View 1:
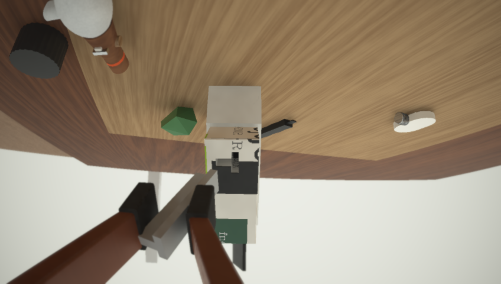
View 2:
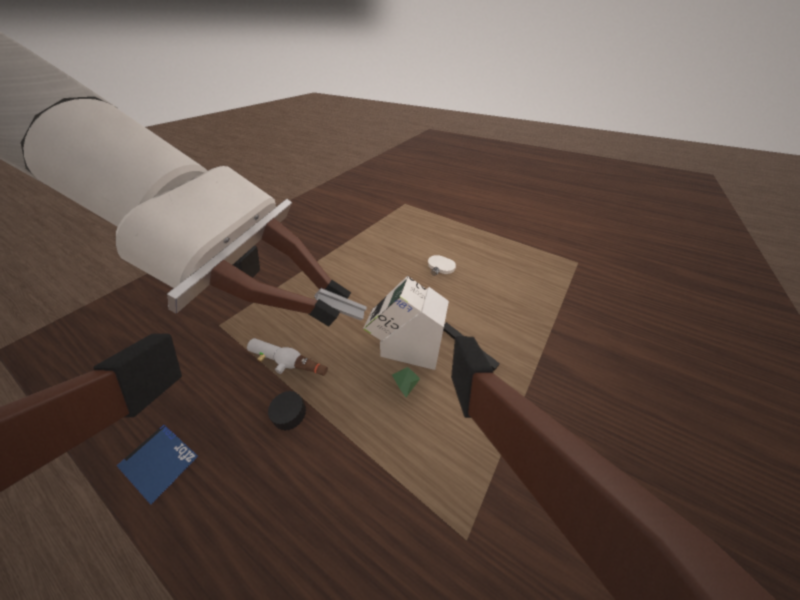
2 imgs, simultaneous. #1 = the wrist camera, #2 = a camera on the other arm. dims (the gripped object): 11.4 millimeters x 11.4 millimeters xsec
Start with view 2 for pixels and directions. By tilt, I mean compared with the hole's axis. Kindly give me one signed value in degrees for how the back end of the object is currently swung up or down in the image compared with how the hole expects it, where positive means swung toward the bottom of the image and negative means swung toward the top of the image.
+11°

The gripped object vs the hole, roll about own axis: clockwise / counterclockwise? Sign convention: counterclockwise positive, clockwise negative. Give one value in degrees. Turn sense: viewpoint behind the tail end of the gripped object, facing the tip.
0

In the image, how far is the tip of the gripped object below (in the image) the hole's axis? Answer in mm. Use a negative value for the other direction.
4.7

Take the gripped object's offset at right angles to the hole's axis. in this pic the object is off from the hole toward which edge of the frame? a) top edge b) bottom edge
b

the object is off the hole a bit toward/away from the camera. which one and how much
toward, 8.6 mm

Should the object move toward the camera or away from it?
away

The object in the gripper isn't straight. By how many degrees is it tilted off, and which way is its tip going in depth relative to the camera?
17°, tip away from the camera

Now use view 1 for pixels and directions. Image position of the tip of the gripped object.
(207, 178)

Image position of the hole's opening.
(227, 162)

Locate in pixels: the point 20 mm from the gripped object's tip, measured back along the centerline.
(186, 202)

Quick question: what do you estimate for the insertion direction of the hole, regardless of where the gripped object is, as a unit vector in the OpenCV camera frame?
[-0.02, -0.32, 0.95]

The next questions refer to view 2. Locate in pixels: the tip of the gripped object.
(362, 314)

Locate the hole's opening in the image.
(372, 314)

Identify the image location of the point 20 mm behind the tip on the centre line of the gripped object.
(343, 307)

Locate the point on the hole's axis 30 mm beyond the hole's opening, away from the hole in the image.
(346, 298)

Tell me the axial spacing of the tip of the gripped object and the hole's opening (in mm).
10.3 mm

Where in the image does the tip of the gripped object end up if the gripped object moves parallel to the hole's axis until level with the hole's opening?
(371, 320)

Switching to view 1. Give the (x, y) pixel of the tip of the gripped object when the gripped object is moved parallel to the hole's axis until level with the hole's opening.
(209, 169)

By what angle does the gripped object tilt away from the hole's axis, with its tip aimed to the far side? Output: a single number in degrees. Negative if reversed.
-12

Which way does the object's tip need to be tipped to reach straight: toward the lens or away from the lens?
Away from the lens, by 12°.
